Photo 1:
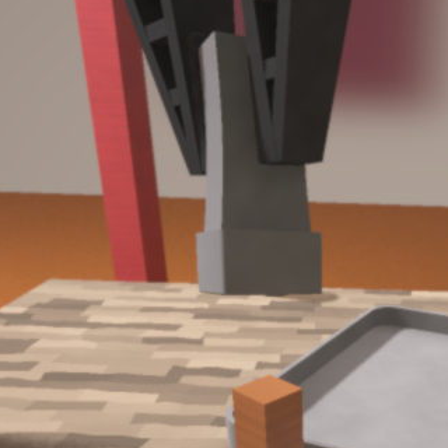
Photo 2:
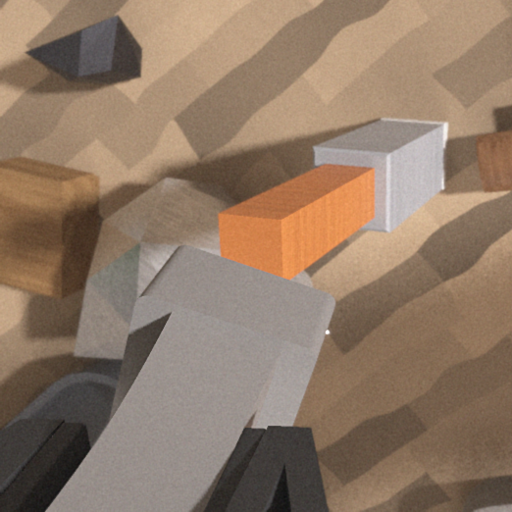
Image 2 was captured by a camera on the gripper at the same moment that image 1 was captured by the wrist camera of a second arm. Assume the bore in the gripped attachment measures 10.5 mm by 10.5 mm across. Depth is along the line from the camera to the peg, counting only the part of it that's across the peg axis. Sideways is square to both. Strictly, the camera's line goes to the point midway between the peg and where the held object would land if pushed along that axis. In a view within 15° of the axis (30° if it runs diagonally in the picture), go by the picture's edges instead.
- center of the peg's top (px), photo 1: (267, 388)
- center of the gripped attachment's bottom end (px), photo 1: (259, 293)
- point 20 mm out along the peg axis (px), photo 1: (262, 291)
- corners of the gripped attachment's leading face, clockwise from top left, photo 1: (197, 292), (287, 291), (324, 294), (224, 295)
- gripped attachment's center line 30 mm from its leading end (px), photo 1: (255, 135)
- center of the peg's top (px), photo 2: (250, 249)
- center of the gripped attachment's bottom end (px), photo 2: (240, 332)
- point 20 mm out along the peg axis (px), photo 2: (171, 295)
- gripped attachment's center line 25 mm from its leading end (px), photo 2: (165, 477)
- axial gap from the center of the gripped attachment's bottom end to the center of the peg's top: 1.70 cm
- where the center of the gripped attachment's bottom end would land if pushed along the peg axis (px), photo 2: (298, 287)
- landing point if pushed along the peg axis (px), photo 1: (263, 371)
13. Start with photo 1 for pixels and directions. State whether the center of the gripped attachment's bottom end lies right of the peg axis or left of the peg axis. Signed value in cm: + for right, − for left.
-0.06
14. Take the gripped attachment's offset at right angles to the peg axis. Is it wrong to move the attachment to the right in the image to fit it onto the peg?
No
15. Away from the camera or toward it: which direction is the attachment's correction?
Toward the camera.
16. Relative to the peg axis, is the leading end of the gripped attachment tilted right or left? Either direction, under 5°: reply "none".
none
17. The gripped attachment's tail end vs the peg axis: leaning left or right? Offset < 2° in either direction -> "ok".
ok
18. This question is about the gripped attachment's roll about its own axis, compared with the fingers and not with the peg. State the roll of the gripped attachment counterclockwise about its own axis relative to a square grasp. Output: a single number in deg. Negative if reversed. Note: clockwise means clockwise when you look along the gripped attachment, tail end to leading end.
-20
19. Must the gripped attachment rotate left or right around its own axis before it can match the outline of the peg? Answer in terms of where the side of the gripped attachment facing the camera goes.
right
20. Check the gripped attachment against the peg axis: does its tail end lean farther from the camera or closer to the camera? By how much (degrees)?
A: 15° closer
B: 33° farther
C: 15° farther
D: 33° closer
C
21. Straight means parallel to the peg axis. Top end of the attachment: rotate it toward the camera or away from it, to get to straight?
Toward
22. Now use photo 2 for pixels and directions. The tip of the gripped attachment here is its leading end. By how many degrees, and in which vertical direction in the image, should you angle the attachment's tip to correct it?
15° down
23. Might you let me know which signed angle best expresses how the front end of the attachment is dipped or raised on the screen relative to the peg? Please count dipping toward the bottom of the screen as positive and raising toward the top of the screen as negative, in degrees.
-15°
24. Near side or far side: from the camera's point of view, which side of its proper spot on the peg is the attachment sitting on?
Near side
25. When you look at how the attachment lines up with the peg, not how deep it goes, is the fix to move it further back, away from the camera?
Yes
